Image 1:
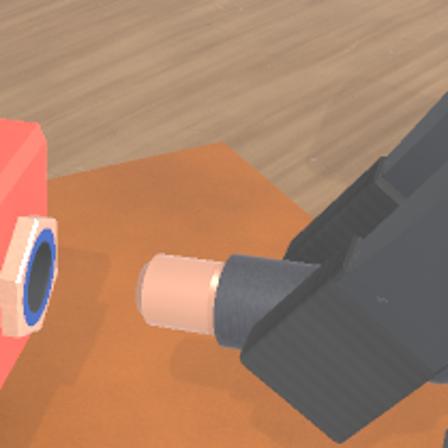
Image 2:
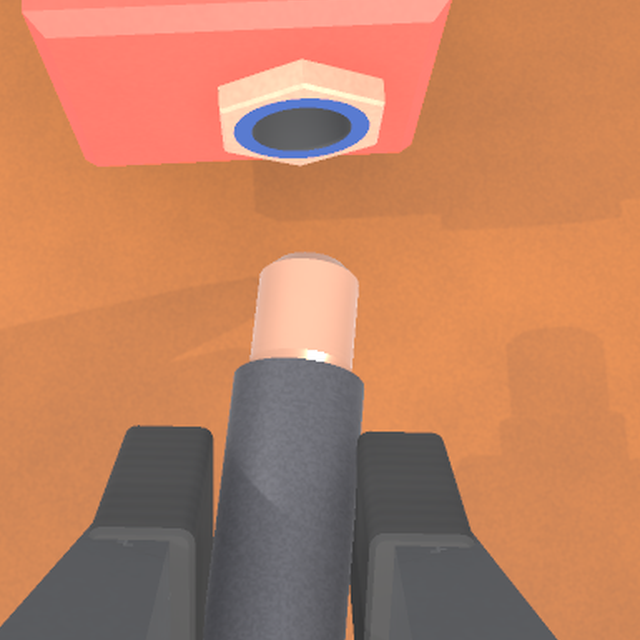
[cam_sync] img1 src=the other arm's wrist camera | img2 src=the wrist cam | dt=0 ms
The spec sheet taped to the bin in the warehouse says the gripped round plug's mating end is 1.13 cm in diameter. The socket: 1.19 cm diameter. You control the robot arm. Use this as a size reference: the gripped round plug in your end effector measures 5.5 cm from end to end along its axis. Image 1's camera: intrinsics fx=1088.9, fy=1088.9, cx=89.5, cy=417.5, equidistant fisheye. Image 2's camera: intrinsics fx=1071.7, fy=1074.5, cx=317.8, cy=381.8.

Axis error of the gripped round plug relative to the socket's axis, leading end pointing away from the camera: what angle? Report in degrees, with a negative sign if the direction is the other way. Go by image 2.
10

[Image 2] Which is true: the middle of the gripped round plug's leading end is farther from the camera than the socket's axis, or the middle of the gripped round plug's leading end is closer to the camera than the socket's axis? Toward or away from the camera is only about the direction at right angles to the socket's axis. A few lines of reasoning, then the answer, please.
Image 2: leading end at (310, 268), socket at (301, 130)
Image 1: leading end at (146, 288), socket at (39, 277)
Let g be the gap along the axis, d the offset away from image 2's camera, and s the offset to the right in image 2
s ≈ -0.1 mm
In image 2 it looks 15.4 mm out along the axis: 0.91 g + 0.42 d = 15.4
In image 1 it looks -1.2 mm across the axis (down is positive): 0.77 d - 0.63 s = -1.2
Solving: g = 17.7 mm, d = -1.6 mm
So: closer

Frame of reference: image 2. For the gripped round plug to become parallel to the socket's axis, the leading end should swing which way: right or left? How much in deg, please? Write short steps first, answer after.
Leading end at (310, 268)
30 mm back along its center line: (284, 526)
If it were straight, that would be at (328, 533)
The difference has a component of 42.2 px left
At about 9.42 px/mm, that's 42.2 / 9.42 = 4.5 mm
Its back end leans asin(4.5 / 30) = 9° that way, so its leading end points right
So: left, 9°

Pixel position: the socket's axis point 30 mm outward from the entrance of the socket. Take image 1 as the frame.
(222, 310)

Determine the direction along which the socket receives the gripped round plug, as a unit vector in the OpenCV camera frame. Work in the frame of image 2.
[-0.07, -0.98, 0.20]

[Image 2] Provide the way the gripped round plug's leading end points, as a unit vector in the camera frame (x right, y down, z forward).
[0.09, -0.93, 0.36]

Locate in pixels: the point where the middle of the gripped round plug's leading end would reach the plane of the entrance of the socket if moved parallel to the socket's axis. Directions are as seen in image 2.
(300, 124)

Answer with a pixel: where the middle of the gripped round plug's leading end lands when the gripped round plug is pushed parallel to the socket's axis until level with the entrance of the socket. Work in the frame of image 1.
(39, 269)
